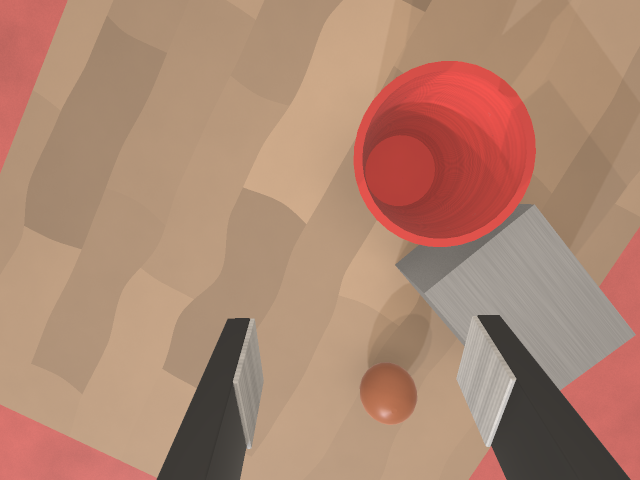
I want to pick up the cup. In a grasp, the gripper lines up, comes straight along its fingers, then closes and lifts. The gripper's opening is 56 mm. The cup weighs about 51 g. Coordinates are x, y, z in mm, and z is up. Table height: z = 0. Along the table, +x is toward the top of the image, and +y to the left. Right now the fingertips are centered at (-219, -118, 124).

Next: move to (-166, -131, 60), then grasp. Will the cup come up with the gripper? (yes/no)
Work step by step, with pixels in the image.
Open fingertips: (311, 171) and (436, 169)
Their height above the table: 60 mm
Way in: clear.
The fingers overlap it by 24 mm from their tips.
Width at the pads: 11 mm
Once gripped, the pads press on it about 20° from head-on.
Weight: about 51 g
Center of mass: (414, 166)
The pads can hold that.
Answer: yes

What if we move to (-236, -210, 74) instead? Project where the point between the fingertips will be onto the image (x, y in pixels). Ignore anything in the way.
(558, 333)

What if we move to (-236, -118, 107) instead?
(354, 374)

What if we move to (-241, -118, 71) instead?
(346, 341)

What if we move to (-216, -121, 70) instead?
(353, 285)
